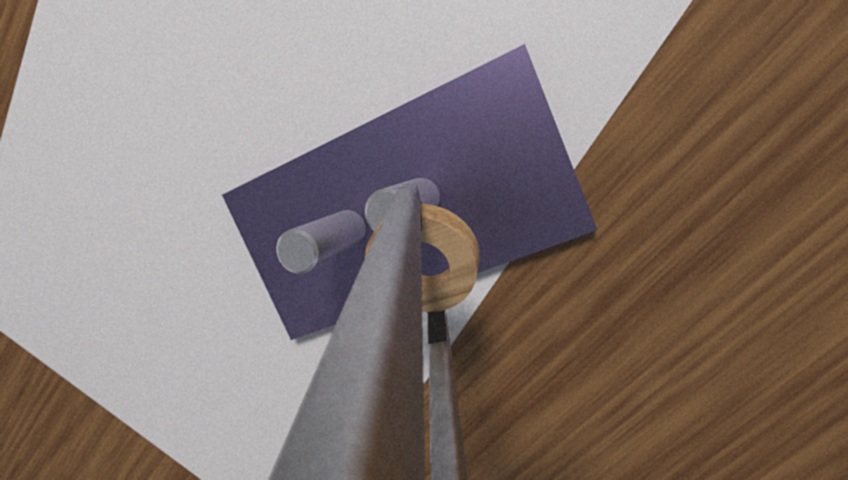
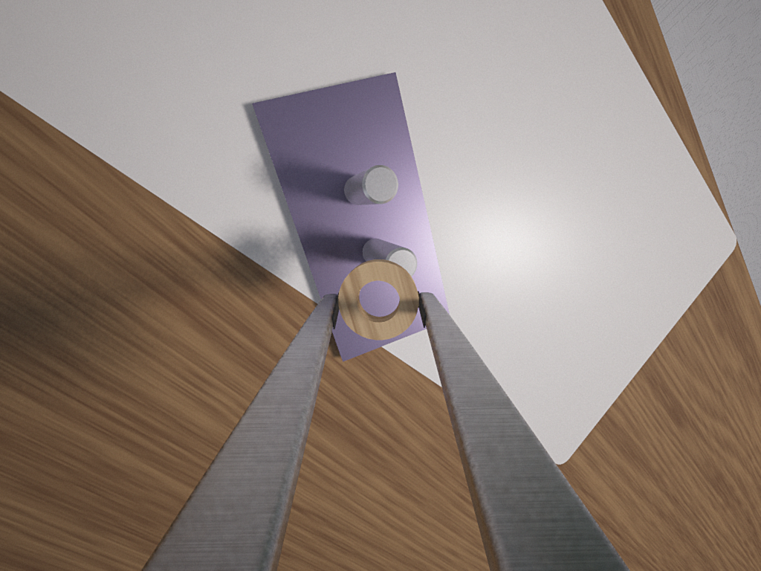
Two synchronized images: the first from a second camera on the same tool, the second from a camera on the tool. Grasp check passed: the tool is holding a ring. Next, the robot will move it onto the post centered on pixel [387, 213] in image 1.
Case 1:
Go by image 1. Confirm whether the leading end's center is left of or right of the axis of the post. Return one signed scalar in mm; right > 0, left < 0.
13.5

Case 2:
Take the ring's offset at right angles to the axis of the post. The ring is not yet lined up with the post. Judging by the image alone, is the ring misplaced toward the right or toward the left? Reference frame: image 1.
Toward the right
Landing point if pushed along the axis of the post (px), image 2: (375, 293)

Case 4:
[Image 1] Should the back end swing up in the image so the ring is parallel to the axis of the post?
Yes
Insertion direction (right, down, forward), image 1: [0.22, -0.20, 0.96]
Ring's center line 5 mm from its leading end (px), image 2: (378, 300)
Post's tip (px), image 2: (402, 265)
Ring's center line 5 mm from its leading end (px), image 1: (422, 261)

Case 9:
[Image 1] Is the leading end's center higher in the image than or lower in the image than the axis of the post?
Lower

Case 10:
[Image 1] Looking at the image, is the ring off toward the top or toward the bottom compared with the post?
It's off toward the bottom of the image.
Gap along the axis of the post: 6.1 mm
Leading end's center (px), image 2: (379, 297)
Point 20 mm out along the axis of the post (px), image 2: (419, 273)

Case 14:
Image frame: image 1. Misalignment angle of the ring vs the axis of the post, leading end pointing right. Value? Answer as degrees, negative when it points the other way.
-1

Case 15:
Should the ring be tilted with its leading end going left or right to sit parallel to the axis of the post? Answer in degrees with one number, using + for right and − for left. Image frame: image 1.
1
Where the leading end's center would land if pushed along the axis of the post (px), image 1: (429, 247)
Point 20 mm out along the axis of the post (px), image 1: (364, 224)
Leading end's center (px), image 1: (425, 252)

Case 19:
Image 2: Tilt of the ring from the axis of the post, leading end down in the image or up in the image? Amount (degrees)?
Down, 2°
